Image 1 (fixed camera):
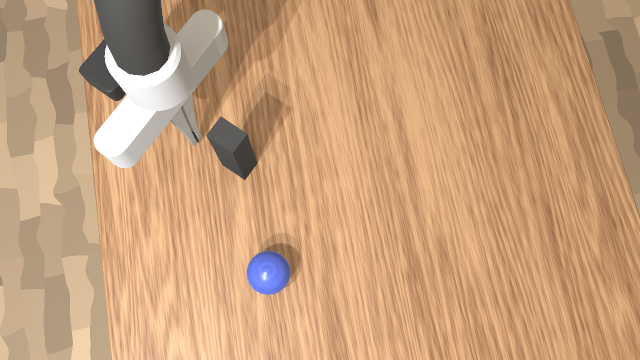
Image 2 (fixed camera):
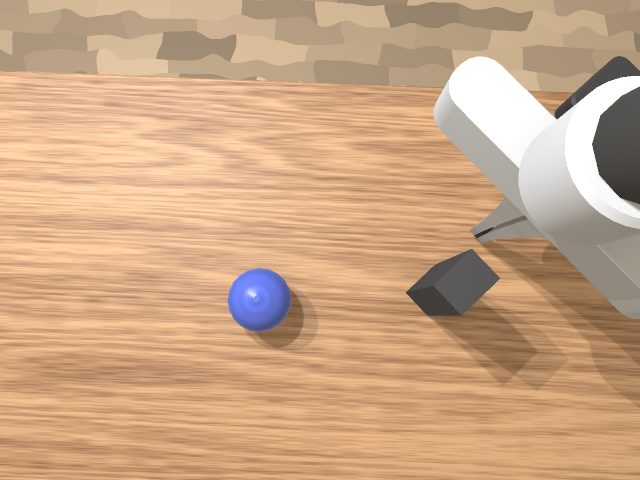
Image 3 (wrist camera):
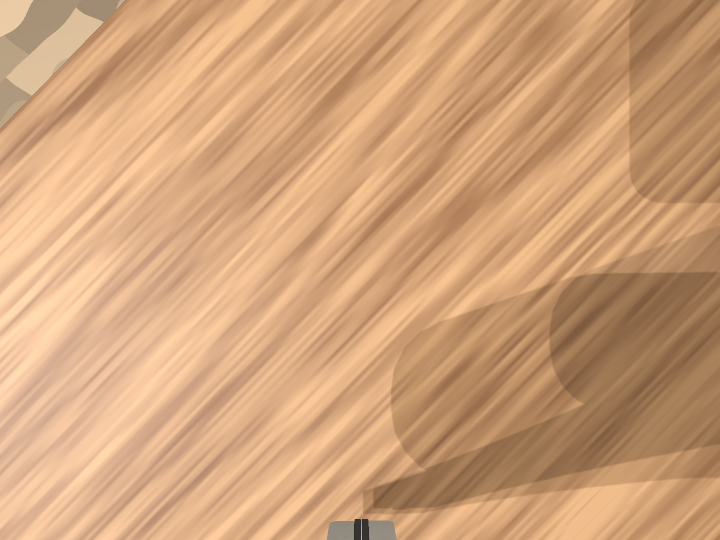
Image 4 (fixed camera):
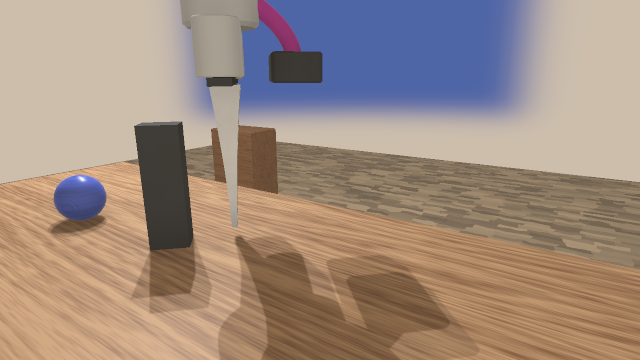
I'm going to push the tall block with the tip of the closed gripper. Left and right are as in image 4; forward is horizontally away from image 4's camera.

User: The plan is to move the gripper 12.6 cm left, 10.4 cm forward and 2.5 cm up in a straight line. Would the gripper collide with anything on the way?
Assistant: No.
